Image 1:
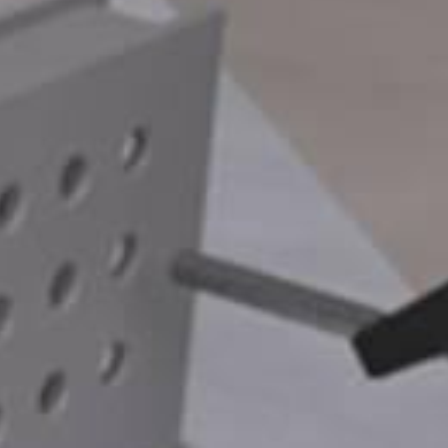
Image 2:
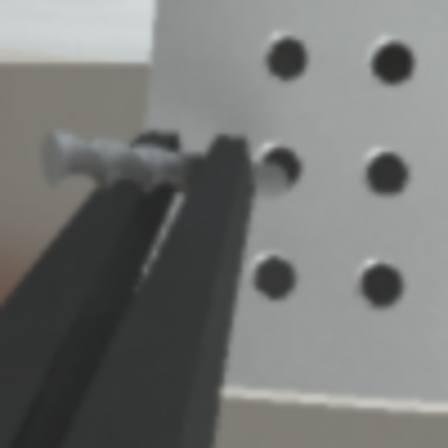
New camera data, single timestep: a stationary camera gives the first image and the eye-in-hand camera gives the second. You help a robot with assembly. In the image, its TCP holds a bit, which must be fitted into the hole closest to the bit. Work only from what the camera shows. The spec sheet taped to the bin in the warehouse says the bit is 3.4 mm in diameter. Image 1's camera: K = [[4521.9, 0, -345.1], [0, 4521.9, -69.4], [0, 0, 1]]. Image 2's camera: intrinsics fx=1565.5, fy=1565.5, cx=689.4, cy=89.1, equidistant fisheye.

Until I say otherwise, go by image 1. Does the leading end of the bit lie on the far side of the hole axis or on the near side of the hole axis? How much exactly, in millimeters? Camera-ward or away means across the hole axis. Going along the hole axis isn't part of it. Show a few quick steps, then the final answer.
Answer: Image 1: leading end at [177, 264], hole at [126, 258]
Image 2: leading end at [271, 182], hole at [277, 167]
Let g be the gap along the axis, d the offset away from image 1's camera, and s the offset downward in image 1
s ≈ -0.9 mm
In image 1 it looks 4.6 mm out along the axis: 0.88 g + 0.47 d = 4.6
In image 2 it looks 0.4 mm out along the axis: 0.26 g + 0.91 d - 0.32 s = 0.4
Solving: g = 6.1 mm, d = -1.6 mm
=> 1.6 mm to the near side
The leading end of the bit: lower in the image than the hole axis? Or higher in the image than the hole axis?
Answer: higher
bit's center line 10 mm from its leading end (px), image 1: [271, 294]
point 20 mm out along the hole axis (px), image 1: [313, 318]
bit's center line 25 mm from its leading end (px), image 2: [186, 173]
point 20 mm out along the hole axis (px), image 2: [216, 159]
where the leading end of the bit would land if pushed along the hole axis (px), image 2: [288, 183]
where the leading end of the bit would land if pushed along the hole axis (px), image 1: [121, 246]
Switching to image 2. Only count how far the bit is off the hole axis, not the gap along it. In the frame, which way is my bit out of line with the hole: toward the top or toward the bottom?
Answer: bottom
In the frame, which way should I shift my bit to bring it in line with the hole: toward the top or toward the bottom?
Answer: top
